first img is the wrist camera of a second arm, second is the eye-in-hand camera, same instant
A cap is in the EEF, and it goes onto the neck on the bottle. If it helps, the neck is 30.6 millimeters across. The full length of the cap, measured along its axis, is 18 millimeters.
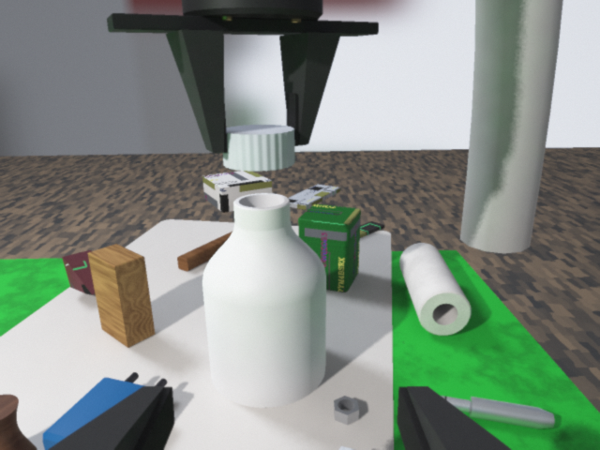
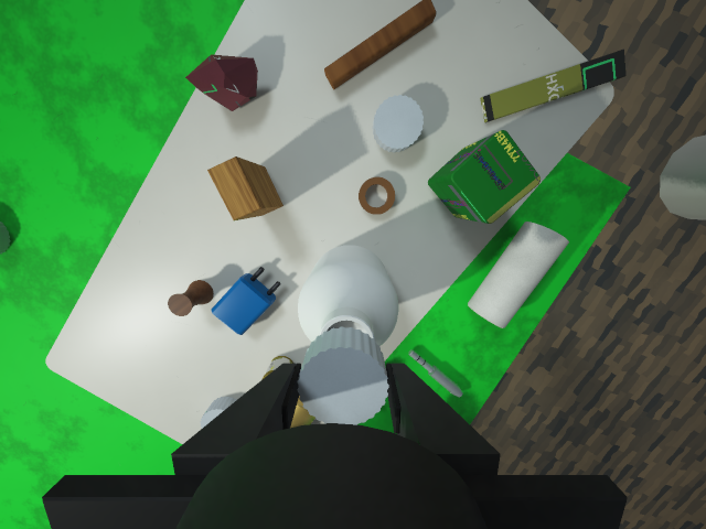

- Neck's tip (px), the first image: (261, 200)
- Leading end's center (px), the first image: (259, 163)
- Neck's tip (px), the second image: (346, 341)
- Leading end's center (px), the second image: (344, 363)
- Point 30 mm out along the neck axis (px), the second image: (344, 375)
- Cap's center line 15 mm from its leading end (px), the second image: (343, 384)
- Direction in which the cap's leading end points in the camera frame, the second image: [0.00, -0.23, 0.97]
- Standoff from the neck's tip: 20.8 mm
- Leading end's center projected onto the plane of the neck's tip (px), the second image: (345, 341)
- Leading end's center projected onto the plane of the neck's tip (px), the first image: (261, 200)
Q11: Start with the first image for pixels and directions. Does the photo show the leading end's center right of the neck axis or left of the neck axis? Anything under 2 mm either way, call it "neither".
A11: neither
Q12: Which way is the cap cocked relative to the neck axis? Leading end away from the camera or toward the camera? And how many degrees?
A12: 0°
